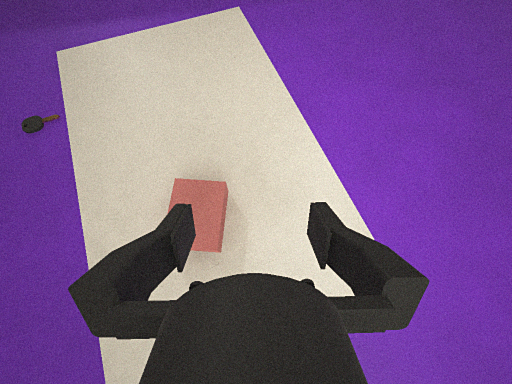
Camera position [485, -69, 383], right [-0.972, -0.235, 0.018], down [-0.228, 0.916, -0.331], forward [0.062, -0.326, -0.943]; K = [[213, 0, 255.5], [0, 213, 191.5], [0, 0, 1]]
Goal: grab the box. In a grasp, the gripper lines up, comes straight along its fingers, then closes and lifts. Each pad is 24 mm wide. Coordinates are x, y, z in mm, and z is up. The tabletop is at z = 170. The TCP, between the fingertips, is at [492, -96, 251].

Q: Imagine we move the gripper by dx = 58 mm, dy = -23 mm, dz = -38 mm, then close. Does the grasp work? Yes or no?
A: No

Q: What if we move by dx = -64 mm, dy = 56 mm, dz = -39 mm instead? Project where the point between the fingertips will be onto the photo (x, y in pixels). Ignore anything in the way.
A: [320, 330]

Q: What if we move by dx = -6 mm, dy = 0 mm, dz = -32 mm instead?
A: [259, 229]
